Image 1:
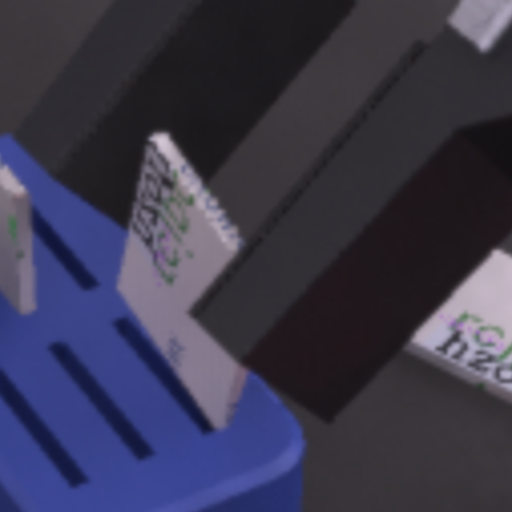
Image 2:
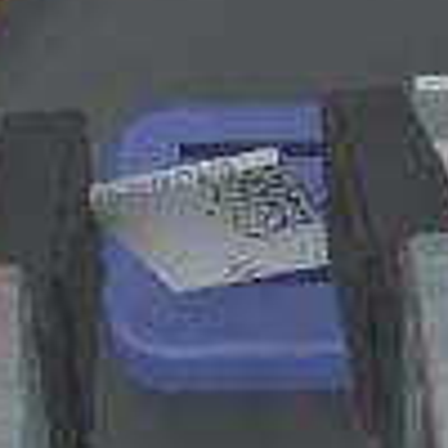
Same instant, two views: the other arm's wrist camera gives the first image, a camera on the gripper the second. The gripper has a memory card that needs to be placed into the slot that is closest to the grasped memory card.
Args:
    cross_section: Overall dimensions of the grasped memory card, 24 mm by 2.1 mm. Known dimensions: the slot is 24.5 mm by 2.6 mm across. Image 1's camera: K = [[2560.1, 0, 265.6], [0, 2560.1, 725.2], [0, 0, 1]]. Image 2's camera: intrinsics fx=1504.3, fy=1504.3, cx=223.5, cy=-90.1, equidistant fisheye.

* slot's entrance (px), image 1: [164, 374]
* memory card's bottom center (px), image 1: [173, 356]
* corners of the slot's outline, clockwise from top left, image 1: [109, 322], [126, 315], [221, 427], [204, 435]
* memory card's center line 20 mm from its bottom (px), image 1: [196, 267]
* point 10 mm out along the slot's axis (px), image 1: [164, 315]
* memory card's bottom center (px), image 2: [260, 270]
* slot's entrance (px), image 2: [268, 275]
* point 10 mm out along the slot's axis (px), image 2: [268, 248]
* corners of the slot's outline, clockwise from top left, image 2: [178, 267], [357, 264], [358, 281], [178, 285]
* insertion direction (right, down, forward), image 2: [0.02, 0.57, 0.82]
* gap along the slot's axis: 3.6 mm
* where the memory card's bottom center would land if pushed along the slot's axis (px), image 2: [260, 279]
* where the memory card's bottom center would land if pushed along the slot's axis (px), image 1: [173, 377]
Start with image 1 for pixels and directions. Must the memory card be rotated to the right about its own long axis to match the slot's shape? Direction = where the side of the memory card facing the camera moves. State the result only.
no
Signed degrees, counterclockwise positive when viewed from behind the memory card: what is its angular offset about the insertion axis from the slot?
+4
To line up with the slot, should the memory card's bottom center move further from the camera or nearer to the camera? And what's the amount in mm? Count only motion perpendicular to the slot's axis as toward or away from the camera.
further, 0.7 mm
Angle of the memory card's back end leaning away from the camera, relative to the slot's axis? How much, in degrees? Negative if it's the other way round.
-15
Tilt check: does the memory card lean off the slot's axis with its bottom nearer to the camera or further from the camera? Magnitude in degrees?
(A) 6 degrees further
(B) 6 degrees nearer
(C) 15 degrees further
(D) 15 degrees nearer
C
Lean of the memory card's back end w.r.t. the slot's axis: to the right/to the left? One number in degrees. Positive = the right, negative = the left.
+8
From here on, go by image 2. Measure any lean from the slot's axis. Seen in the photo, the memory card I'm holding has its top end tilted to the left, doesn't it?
Yes
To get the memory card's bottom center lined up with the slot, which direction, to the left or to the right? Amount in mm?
right, 1.1 mm
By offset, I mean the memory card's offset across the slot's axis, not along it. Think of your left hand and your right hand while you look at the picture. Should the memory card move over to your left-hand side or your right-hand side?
It should move over to the right-hand side.
